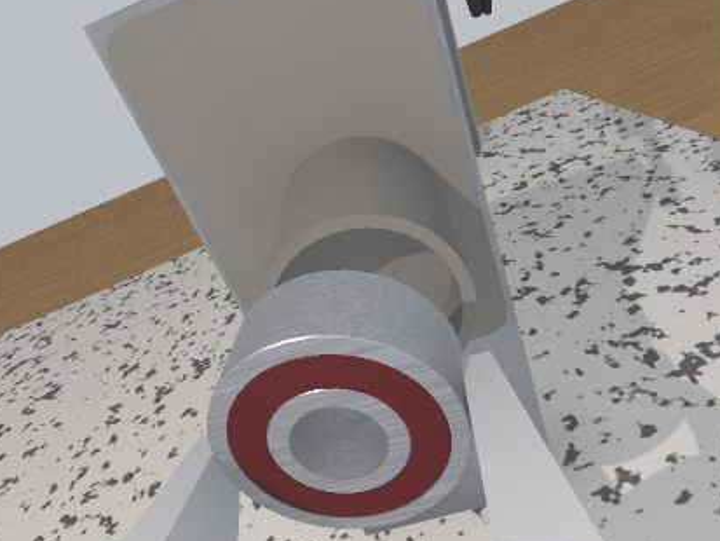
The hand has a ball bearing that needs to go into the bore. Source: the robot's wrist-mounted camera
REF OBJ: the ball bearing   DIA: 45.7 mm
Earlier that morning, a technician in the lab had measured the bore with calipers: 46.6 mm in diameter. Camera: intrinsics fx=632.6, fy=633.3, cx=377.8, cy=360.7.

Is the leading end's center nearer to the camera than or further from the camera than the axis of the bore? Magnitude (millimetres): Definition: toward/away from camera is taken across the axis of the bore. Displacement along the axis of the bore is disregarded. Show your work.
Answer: Leading end at (348, 372), bore at (367, 317)
Gap along the axis ≈ 30.2 mm
Pushed straight in, it lands at (349, 295)
Its miss has a component of 22.0 px nearer to the camera
Scale that way ≈ 3.59 px/mm
Offset = 22.0 / 3.59 = 6.1 mm
Final answer: Nearer, 6.1 mm

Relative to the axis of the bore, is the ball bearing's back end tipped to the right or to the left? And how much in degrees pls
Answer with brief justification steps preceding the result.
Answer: Leading end at (348, 372)
20 mm back along its center line: (339, 442)
If it were straight, that would be at (347, 441)
The difference has a component of 8.7 px to the left
At about 5.79 px/mm, that's 8.7 / 5.79 = 1.5 mm
Its back end leans asin(1.5 / 20) = 4° that way, so its leading end points to the right
Final answer: Left, 4 deg

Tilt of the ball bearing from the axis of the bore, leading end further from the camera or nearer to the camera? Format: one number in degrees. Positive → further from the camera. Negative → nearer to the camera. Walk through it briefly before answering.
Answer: Leading end at (348, 372)
20 mm back along its center line: (339, 442)
If it were straight, that would be at (347, 441)
The difference has a component of 1.5 px further from the camera
At about 4.25 px/mm, that's 1.5 / 4.25 = 0.4 mm
Its back end leans asin(0.4 / 20) = 1° that way, so its leading end points nearer to the camera
Final answer: -1

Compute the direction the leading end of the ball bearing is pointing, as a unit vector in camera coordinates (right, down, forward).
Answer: [0.05, -0.60, 0.80]

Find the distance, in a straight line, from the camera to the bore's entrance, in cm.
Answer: 15.4 cm

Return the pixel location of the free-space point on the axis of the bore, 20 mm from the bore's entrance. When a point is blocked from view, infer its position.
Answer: (369, 366)
